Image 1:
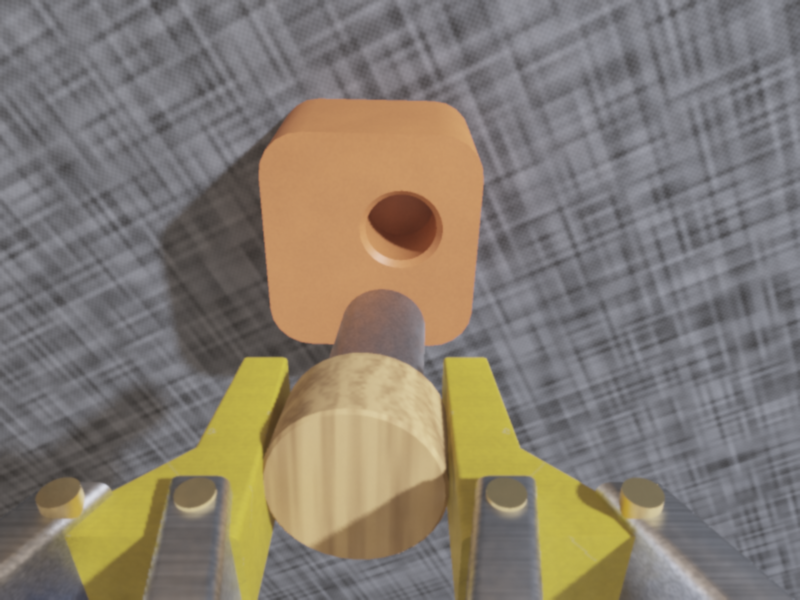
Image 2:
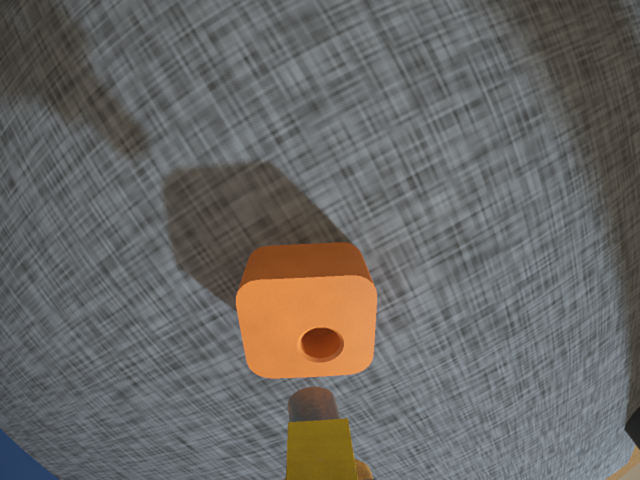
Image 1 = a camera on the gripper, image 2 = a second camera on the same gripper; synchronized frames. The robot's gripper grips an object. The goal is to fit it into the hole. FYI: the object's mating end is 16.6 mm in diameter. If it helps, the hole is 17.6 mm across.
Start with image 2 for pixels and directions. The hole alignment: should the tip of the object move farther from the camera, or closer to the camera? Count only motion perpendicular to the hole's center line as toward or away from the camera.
Farther
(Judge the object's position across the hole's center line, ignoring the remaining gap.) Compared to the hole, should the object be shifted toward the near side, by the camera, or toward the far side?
Toward the far side, 3.5 mm.
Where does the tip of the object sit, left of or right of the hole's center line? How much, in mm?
4.9 mm left
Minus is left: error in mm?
-4.9 mm
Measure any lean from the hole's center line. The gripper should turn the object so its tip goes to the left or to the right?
So the tip goes to the right.
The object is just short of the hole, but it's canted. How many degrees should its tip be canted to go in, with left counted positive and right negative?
-6°
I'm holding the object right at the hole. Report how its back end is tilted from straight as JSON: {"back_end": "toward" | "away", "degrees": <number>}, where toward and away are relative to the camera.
{"back_end": "toward", "degrees": 3}
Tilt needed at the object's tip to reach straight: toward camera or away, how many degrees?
Toward, 3°
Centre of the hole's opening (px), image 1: (401, 230)
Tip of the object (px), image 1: (383, 327)
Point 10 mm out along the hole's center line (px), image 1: (401, 247)
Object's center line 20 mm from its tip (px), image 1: (373, 380)
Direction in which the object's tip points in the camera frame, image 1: [0.06, -0.40, 0.91]
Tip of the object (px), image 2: (311, 404)
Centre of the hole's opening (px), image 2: (320, 345)
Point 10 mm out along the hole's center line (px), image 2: (321, 360)
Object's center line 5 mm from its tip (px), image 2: (313, 414)
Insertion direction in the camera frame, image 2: [-0.05, -0.36, 0.93]
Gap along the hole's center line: 37.0 mm
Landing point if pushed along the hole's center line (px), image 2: (309, 339)
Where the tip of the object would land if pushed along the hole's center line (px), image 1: (386, 248)
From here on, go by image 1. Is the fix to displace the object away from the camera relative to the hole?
No
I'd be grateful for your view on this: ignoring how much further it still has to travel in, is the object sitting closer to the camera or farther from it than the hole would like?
farther
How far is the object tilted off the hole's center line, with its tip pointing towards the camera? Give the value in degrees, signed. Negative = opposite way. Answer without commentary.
-6
